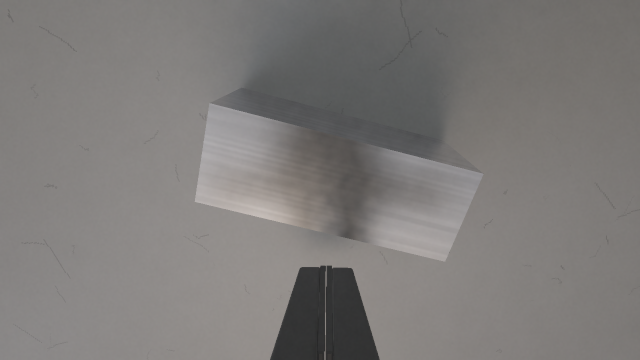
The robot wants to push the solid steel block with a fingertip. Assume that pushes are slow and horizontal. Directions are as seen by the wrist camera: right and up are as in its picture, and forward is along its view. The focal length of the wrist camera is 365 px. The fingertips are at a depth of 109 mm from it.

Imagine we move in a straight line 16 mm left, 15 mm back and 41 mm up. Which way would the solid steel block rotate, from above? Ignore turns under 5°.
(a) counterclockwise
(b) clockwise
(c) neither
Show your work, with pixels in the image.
The push goes from (326, 277) to (263, 134).
In the image, it goes mostly up.
The center of mass is at (334, 167).
The push's line passes left of the center of mass.
Pushing up, left of the center of mass, turns it clockwise.
Answer: b
